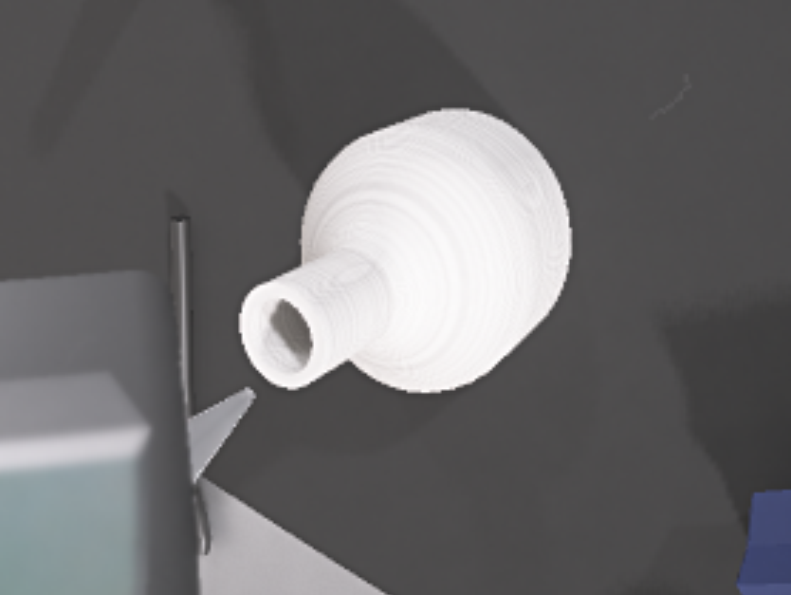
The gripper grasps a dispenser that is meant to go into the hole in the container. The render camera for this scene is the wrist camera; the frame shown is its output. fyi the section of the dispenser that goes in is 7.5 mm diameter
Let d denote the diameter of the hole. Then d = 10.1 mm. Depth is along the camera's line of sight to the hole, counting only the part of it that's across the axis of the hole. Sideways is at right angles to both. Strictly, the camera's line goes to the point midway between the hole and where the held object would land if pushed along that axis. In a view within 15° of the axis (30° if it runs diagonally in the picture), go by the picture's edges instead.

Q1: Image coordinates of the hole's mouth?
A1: x=280, y=336
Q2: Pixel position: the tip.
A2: x=250, y=393
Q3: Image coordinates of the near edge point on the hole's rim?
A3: x=306, y=321
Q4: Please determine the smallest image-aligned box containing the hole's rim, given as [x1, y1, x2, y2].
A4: [250, 297, 312, 374]
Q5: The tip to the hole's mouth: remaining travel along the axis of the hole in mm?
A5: 8 mm
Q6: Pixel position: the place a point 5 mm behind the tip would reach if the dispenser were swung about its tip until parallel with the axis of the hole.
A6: x=221, y=409
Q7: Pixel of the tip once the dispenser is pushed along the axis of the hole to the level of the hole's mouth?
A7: x=290, y=370
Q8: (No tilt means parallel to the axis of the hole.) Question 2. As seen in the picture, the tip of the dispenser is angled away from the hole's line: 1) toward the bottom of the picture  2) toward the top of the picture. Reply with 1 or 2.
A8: 2
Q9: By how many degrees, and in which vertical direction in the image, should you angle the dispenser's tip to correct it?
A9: 12° down
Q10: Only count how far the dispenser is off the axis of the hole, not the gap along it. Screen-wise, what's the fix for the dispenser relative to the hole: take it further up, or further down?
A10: Take it further up on the screen.
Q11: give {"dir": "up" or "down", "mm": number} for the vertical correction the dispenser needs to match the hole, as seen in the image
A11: {"dir": "up", "mm": 4}
